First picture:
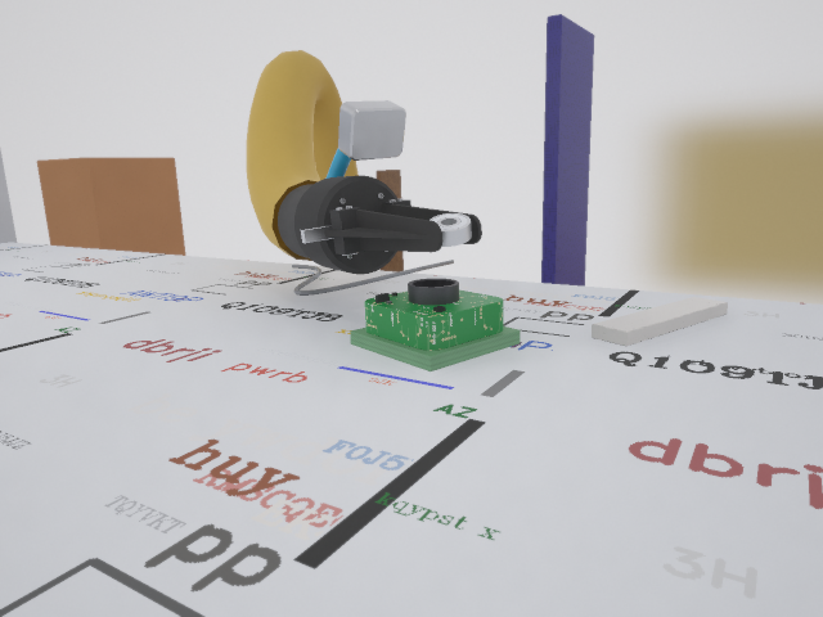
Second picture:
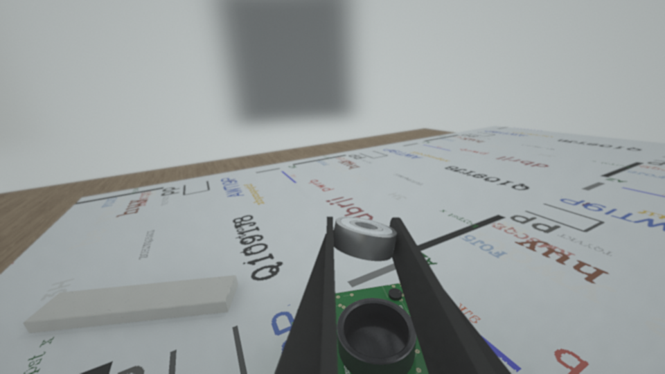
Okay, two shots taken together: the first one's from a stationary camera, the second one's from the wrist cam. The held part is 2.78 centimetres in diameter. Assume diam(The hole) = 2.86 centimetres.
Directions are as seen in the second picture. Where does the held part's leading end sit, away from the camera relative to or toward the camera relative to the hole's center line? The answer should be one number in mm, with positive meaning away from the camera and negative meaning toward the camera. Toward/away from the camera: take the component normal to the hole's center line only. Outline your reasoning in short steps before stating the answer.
The second picture: leading end at [361, 248], hole at [375, 326]
The first picture: leading end at [450, 236], hole at [433, 282]
Let g be the gap along the axis, d the offset away from the second picture's camera, and s the offset to the right in the second picture
s ≈ -5.9 mm
In the second picture it looks 30.8 mm out along the axis: 0.67 g + 0.74 d + 0.02 s = 30.8
In the first picture it looks 29.1 mm out along the axis: 0.98 g - 0.16 d - 0.08 s = 29.1
Solving: g = 31.4 mm, d = 13.4 mm
Answer: 13.4
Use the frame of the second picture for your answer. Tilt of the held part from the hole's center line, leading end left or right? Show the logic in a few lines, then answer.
Leading end at [361, 248]
10 mm back along its center line: [366, 226]
If it were straight, that would be at [361, 228]
The difference has a component of 4.8 px right
At about 2.28 px/mm, that's 4.8 / 2.28 = 2.1 mm
Its tail end leans asin(2.1 / 10) = 12° that way, so its leading end points left
Answer: Left
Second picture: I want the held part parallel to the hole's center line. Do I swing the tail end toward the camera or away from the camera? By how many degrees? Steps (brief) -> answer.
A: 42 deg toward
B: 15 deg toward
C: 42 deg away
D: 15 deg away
Leading end at [361, 248]
10 mm back along its center line: [366, 226]
If it were straight, that would be at [361, 228]
The difference has a component of 2.9 px away from the camera
At about 1.12 px/mm, that's 2.9 / 1.12 = 2.6 mm
Its tail end leans asin(2.6 / 10) = 15° that way, so its leading end points toward the camera
Answer: B
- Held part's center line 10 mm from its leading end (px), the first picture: [448, 222]
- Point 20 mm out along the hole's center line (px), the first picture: [432, 253]
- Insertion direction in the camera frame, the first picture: [0.03, 0.97, 0.23]
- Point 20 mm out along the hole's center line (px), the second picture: [375, 289]
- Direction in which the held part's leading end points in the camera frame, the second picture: [-0.18, 0.98, 0.12]
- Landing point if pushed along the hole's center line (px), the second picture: [362, 302]
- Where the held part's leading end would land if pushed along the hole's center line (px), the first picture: [450, 284]
